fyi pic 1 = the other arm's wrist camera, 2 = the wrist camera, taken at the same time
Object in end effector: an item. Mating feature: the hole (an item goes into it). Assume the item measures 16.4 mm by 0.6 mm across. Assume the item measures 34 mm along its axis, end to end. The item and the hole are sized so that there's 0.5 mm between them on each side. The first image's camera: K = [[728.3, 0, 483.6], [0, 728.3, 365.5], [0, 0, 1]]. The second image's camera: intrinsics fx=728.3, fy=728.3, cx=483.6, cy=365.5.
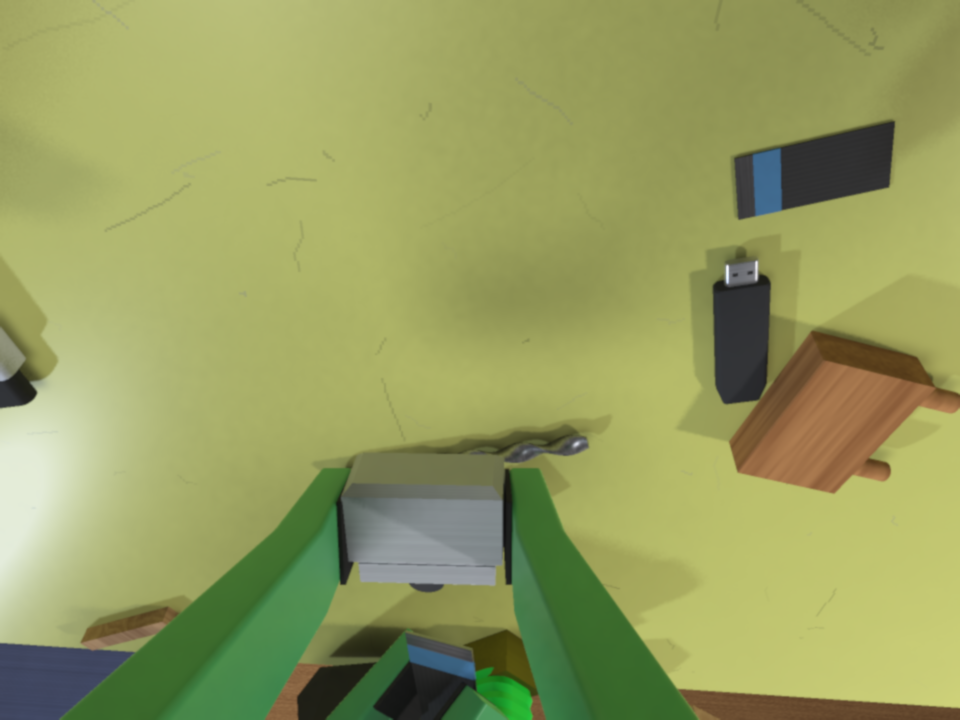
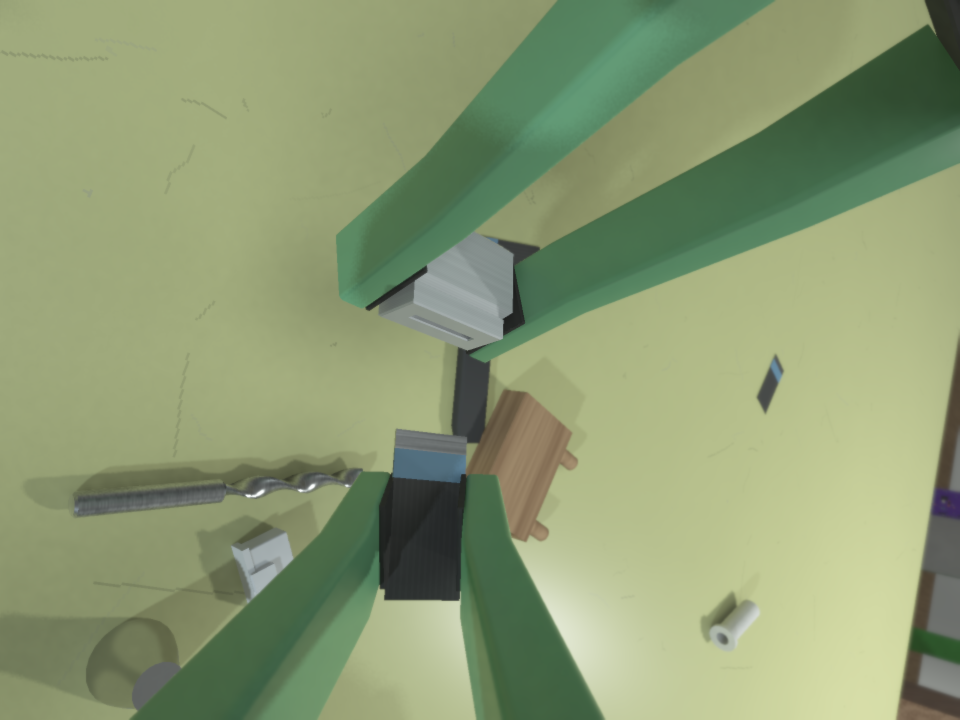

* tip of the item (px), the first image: (438, 640)
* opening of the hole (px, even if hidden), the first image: (430, 565)
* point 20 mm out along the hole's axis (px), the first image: (434, 636)
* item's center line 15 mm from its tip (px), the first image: (444, 683)
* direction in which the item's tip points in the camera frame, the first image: [-0.07, -0.87, -0.49]
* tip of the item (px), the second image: (432, 433)
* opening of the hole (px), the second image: (442, 328)
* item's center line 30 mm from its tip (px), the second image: (423, 580)
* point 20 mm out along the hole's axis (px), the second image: (438, 416)
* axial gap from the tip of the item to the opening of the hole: 23.3 mm
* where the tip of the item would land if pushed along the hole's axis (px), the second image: (437, 331)
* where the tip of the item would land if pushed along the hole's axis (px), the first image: (433, 558)

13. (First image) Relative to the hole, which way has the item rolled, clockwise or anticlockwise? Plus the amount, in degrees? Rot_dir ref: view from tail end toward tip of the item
anticlockwise, 18.3°

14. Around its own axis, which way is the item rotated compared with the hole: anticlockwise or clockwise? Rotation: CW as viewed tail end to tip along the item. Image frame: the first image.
anticlockwise

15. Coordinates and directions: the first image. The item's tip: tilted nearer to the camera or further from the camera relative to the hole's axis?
nearer

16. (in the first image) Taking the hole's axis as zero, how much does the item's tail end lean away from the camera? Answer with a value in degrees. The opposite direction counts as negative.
3.5

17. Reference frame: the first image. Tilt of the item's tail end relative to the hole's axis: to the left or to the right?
right

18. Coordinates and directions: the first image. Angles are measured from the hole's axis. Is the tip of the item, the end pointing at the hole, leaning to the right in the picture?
No

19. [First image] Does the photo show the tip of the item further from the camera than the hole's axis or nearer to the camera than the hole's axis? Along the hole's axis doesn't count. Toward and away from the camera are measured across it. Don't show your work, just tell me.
further

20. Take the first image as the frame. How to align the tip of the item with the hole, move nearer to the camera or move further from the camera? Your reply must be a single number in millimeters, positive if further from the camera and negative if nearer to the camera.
-2.1

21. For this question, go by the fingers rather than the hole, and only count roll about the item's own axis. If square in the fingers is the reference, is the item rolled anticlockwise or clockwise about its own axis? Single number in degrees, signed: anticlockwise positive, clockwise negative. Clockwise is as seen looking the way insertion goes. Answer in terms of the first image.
-27.8
